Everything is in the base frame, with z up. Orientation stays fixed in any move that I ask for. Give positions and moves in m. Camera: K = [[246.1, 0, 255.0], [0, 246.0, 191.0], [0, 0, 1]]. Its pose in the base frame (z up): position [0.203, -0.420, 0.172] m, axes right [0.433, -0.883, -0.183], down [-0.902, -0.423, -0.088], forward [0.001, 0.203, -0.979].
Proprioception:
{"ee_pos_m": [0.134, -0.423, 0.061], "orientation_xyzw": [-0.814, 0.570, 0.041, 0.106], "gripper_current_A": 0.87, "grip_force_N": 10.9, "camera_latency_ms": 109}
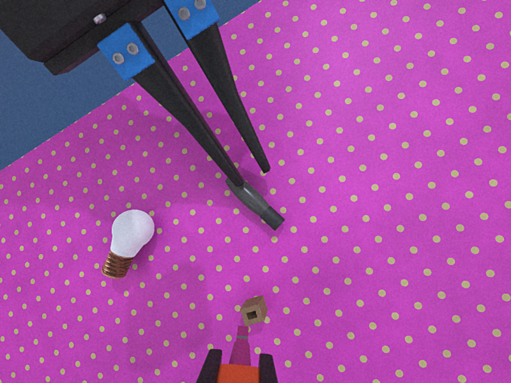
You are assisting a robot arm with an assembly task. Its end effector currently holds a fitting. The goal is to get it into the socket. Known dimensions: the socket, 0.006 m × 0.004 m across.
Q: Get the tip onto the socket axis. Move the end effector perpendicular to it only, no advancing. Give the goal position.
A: [0.132, -0.424, 0.061]
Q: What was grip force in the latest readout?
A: 10.9 N
